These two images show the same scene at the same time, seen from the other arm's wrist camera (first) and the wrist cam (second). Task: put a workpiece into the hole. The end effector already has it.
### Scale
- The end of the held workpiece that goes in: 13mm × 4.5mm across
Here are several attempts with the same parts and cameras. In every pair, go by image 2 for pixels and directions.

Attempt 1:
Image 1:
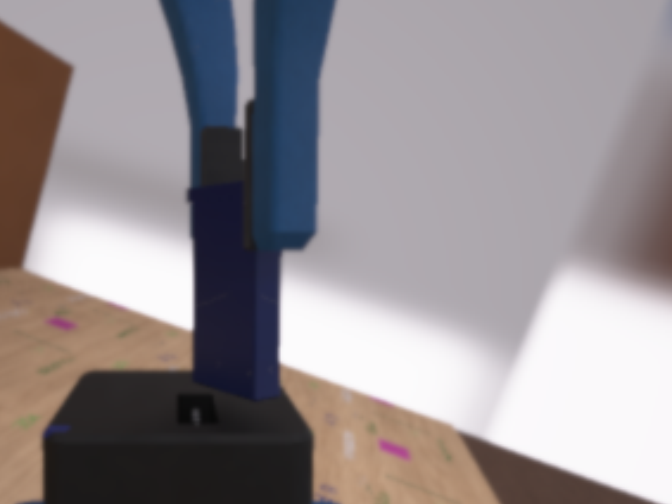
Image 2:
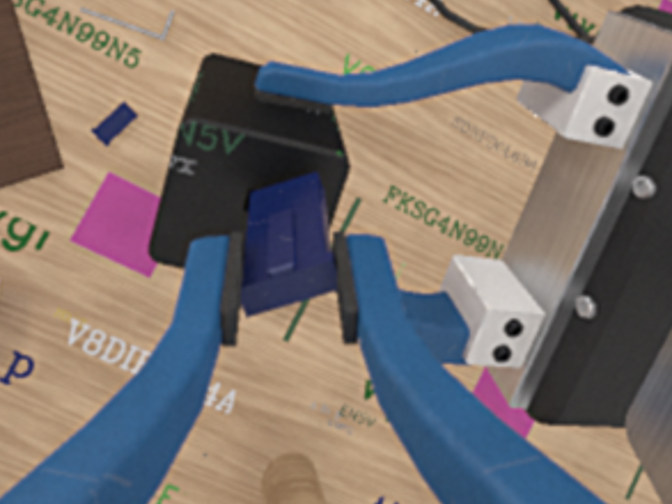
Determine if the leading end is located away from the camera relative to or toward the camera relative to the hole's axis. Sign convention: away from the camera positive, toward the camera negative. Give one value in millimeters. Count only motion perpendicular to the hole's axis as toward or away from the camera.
-5

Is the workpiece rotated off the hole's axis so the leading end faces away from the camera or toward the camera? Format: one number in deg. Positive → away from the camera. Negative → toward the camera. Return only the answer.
+1

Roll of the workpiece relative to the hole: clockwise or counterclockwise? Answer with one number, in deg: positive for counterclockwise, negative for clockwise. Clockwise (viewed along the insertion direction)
+35

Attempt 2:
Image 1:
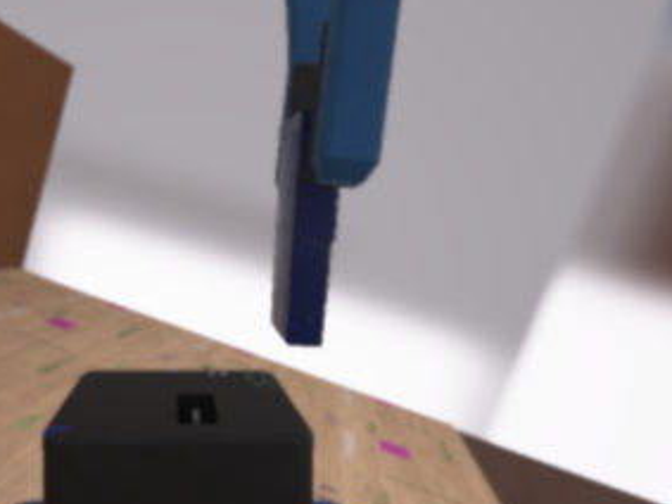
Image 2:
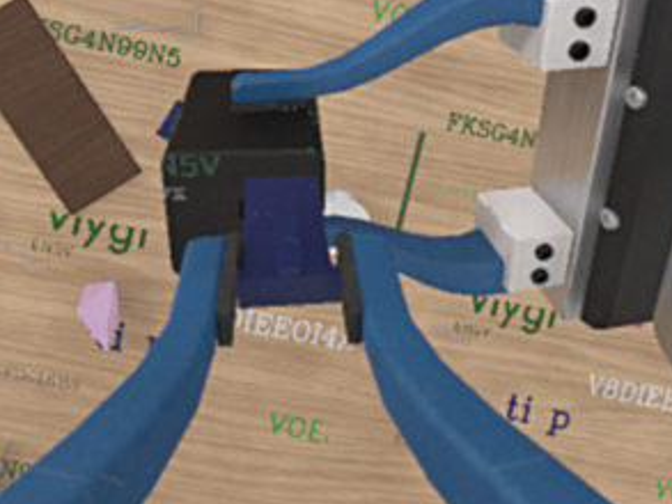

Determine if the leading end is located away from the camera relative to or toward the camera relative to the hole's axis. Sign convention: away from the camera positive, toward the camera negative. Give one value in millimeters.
-12

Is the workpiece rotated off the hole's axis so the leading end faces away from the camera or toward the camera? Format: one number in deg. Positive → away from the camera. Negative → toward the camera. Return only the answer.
+3

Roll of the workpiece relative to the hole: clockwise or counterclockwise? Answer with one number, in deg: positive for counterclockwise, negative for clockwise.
0

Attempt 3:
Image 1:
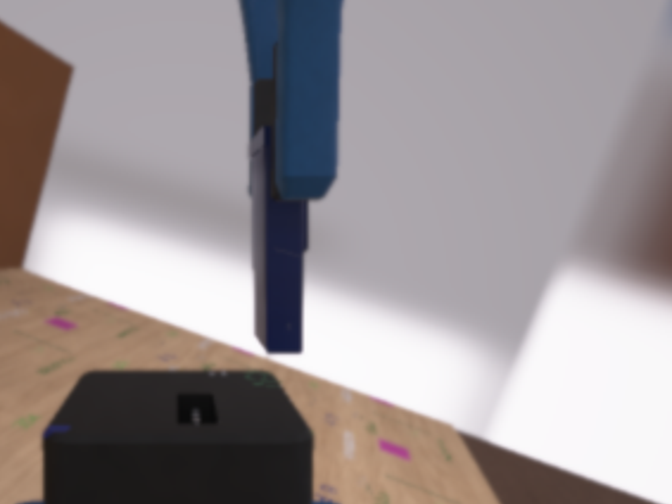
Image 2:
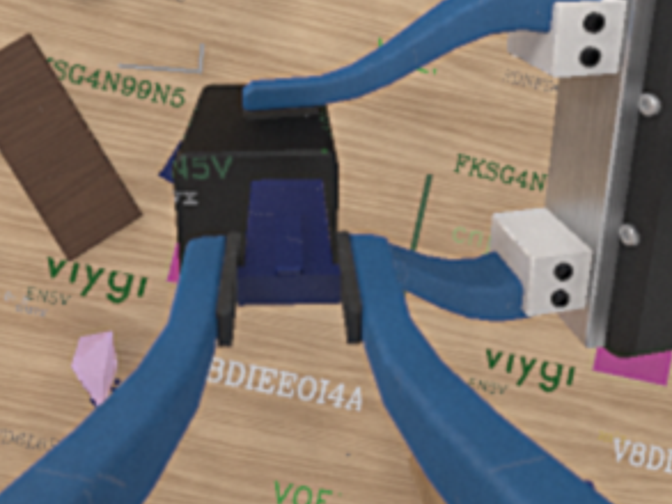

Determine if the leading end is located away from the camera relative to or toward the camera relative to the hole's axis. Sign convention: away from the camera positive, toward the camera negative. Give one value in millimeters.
-10

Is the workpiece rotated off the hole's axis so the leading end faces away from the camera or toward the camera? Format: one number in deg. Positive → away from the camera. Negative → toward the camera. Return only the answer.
-1

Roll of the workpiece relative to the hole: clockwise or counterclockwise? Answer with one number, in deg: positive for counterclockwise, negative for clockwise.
0
